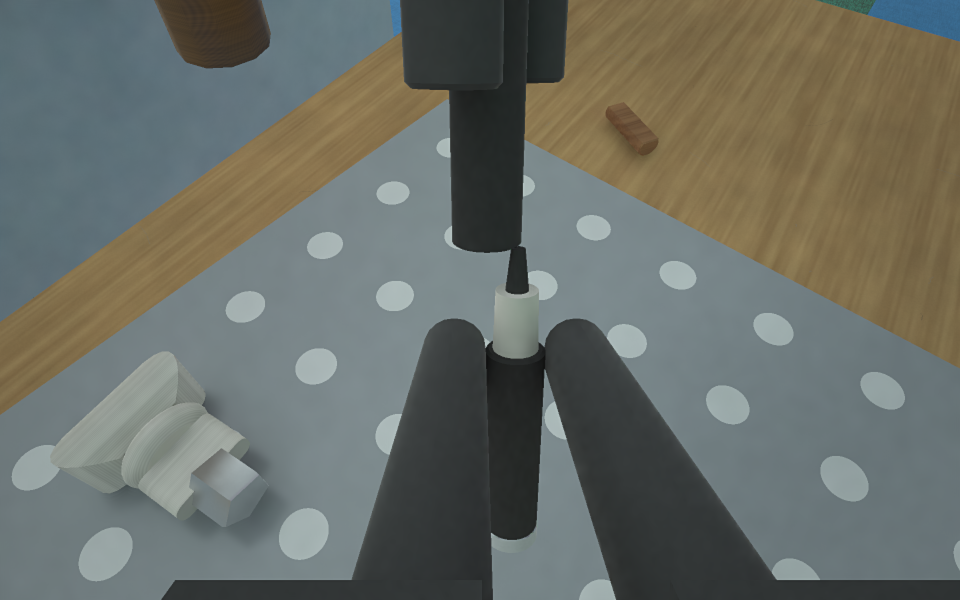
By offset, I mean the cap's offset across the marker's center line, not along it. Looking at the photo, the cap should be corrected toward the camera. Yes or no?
Yes

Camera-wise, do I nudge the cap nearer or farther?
nearer

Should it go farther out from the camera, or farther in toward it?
Farther in toward the camera, 3.0 mm.

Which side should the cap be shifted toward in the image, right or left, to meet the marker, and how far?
Right, 5.9 mm

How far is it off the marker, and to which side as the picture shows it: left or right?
5.9 mm to the left

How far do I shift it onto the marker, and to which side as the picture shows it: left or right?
5.9 mm to the right
